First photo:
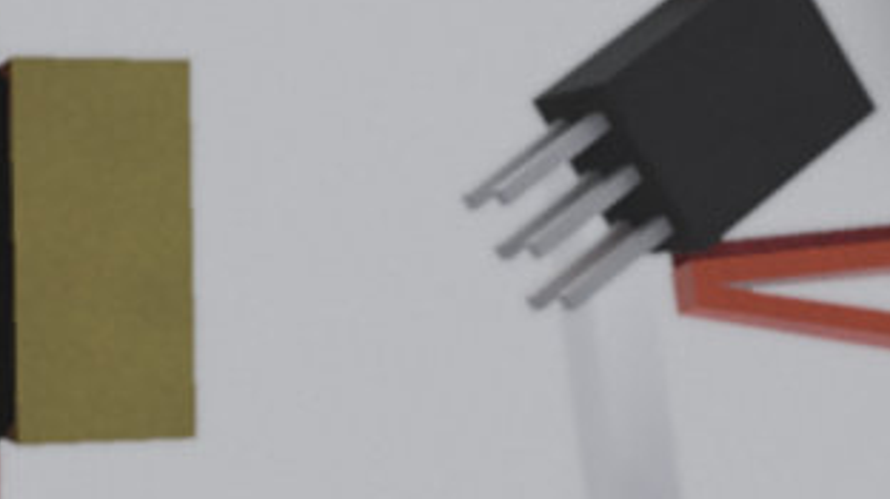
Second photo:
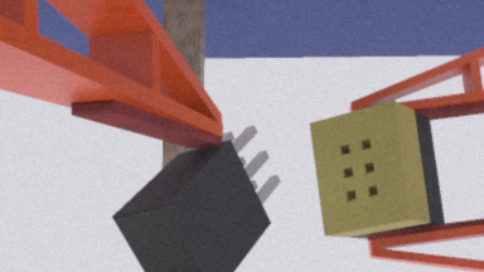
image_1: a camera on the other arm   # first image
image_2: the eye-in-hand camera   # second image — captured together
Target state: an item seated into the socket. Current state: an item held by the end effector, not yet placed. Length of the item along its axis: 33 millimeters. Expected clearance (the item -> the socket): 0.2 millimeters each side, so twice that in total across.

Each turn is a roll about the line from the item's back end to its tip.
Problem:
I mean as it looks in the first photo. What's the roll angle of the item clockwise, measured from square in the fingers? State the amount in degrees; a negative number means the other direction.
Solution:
9

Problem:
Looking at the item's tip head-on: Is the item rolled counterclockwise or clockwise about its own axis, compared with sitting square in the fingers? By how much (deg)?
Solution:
9° clockwise

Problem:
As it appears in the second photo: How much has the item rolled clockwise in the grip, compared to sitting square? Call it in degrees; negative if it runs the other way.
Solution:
-9
